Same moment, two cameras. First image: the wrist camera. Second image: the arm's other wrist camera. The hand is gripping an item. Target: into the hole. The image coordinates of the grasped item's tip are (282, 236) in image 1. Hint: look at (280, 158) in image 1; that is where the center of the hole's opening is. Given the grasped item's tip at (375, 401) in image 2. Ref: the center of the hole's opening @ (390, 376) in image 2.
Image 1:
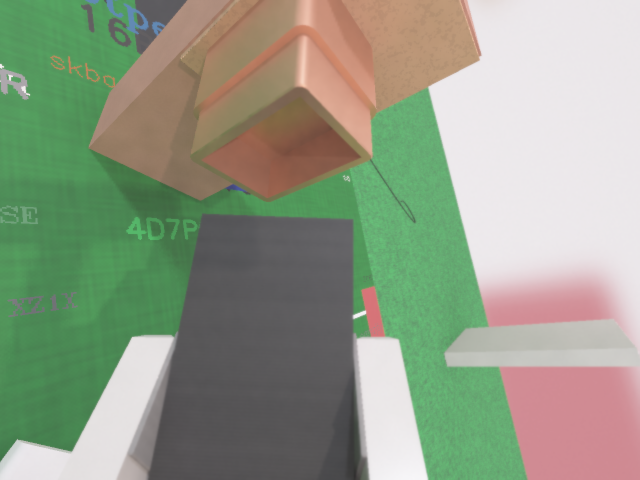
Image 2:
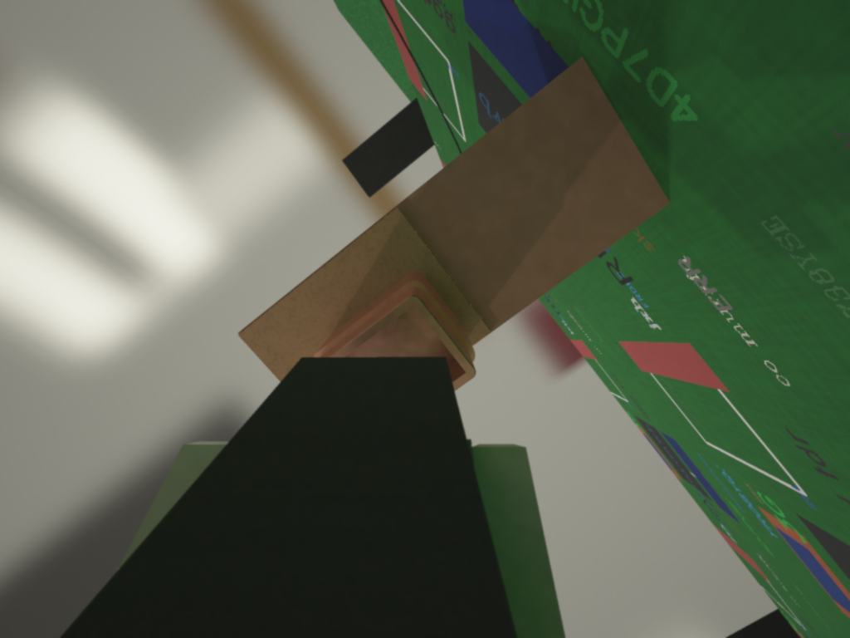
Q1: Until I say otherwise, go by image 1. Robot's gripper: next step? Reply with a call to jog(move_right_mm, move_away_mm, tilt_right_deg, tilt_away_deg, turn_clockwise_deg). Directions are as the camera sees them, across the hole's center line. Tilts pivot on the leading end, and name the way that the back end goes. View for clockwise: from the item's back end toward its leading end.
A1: jog(-2.6, -2.1, 1, -1, -38)
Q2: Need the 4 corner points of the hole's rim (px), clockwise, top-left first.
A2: (200, 160), (300, 96), (361, 157), (267, 198)
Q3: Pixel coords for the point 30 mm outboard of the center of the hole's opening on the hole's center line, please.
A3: (272, 250)
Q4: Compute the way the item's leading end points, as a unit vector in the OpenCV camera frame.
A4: [0.04, -0.92, 0.38]
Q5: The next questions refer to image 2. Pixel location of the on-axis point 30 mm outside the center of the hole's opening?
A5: (381, 419)
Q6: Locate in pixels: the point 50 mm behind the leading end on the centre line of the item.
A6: (343, 544)
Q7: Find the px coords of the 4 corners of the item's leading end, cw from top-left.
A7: (301, 357), (446, 356), (444, 443), (307, 444)
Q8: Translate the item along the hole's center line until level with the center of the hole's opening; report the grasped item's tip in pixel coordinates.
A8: (383, 369)
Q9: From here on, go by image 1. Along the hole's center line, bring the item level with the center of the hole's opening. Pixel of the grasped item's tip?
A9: (288, 163)
